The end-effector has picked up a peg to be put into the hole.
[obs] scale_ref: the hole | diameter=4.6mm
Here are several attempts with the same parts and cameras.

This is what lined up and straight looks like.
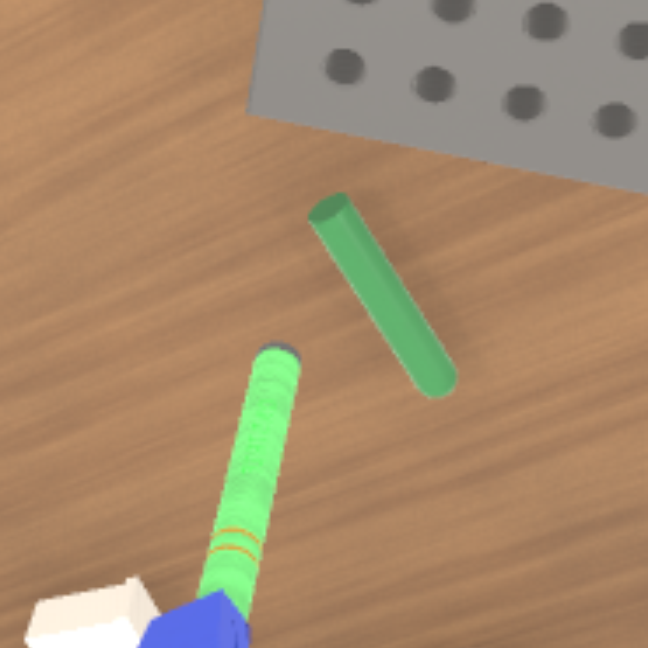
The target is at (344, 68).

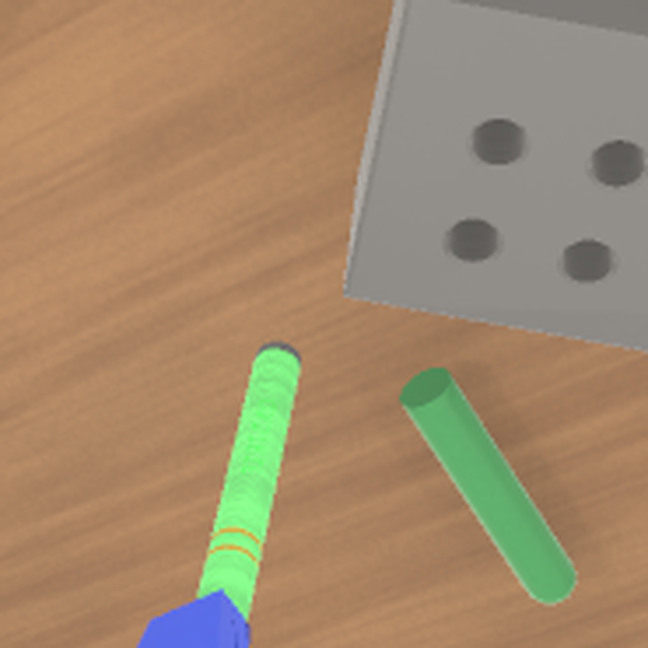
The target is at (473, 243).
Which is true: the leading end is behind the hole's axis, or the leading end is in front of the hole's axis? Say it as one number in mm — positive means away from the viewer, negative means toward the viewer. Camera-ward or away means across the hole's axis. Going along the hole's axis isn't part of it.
10.8

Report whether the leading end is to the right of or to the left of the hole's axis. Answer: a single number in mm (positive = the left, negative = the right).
16.3
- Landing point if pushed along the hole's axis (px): (284, 321)

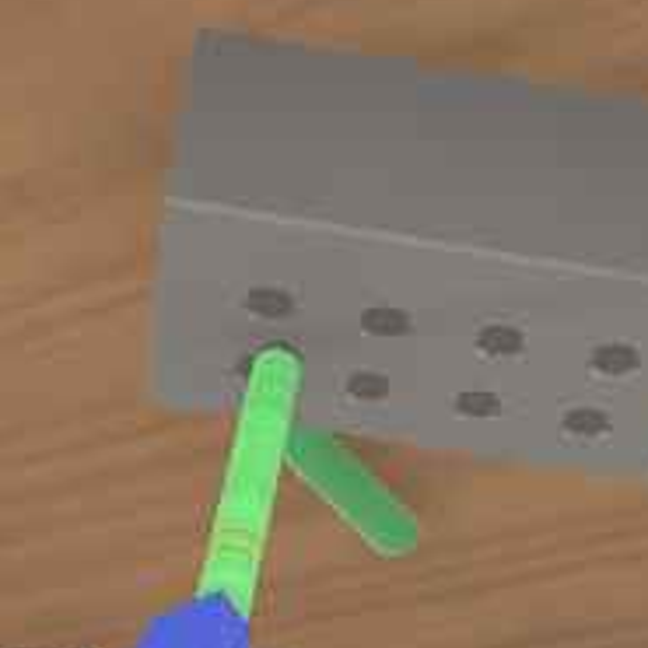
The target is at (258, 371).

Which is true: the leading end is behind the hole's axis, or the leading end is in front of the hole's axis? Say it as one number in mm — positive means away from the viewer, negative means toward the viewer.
-5.3

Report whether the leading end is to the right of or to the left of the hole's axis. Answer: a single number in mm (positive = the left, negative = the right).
-1.7
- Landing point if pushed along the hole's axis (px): (281, 341)

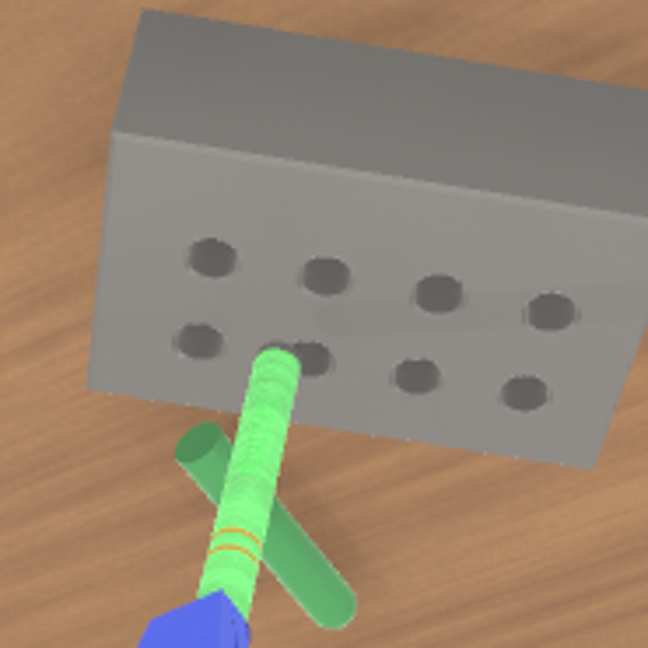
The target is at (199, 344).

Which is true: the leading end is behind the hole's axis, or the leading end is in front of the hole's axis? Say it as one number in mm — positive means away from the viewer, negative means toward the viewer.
-4.4

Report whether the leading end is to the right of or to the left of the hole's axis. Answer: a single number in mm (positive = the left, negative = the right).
-7.4
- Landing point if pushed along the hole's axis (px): (283, 321)

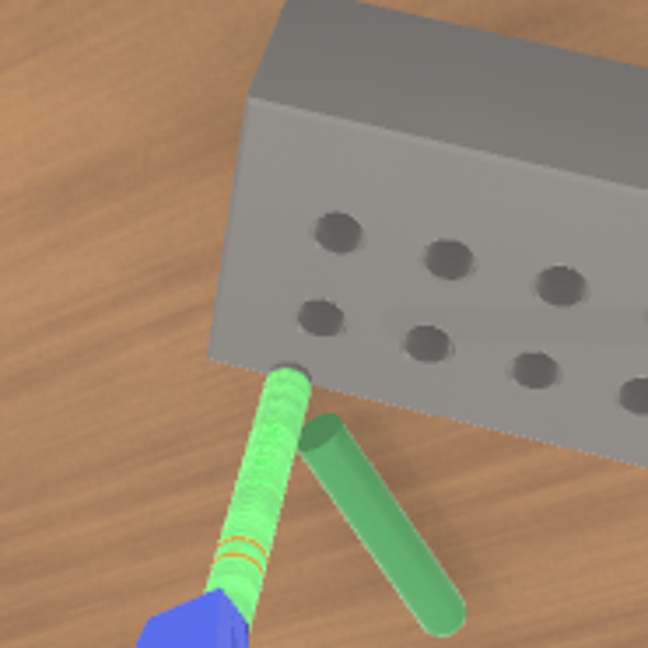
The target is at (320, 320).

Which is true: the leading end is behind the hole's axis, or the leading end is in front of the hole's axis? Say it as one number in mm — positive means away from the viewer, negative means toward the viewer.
-0.1

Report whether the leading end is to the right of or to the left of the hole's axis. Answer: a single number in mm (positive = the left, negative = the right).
1.1
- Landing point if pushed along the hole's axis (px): (309, 316)

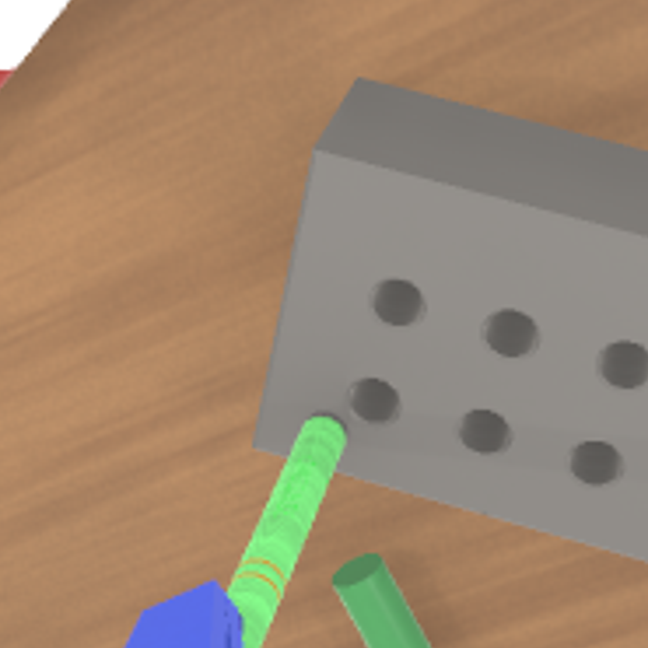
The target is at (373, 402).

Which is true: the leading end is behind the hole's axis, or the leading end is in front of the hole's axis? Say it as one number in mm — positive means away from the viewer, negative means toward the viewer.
3.9

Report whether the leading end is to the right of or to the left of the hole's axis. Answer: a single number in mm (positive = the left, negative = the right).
3.0
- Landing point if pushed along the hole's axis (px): (329, 423)

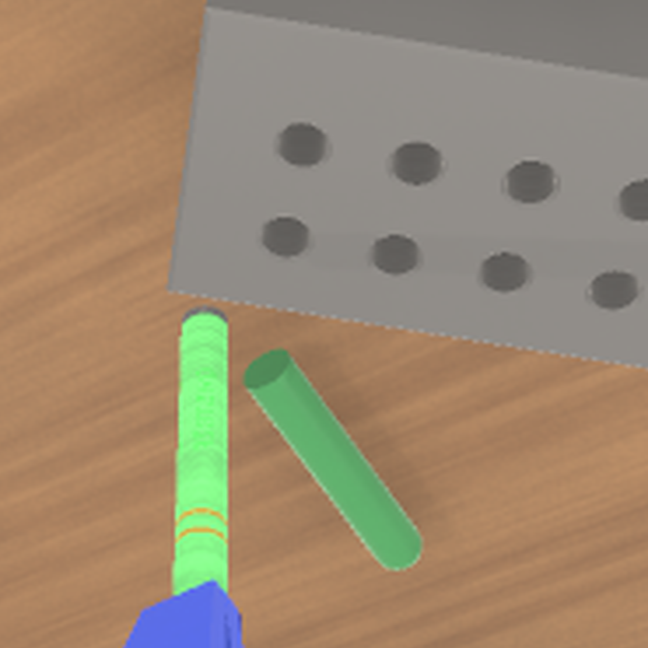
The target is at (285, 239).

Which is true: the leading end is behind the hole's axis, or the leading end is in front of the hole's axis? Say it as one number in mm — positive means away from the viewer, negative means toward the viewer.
2.5

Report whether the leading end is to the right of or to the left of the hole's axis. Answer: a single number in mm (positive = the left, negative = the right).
6.1
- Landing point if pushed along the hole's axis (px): (217, 251)

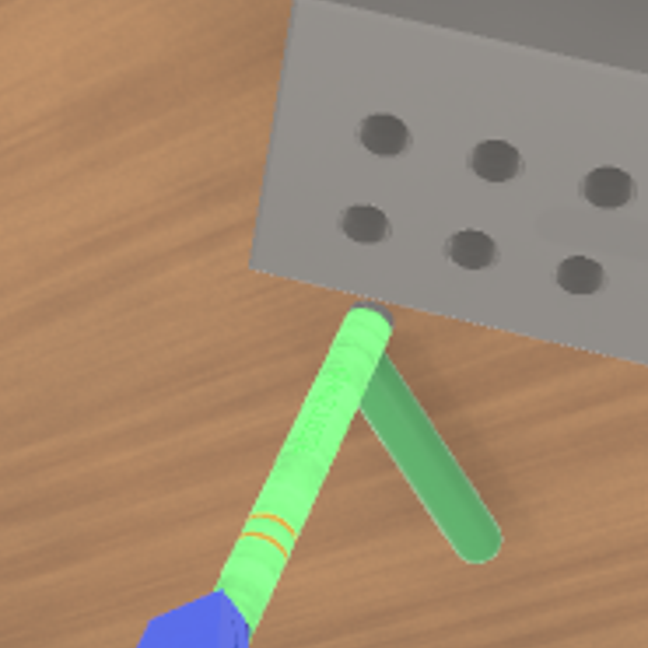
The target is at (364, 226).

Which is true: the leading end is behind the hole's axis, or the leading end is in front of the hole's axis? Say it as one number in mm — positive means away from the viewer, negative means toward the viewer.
-2.4

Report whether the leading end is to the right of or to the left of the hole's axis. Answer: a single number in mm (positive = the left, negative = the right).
-2.9
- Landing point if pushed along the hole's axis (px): (399, 214)
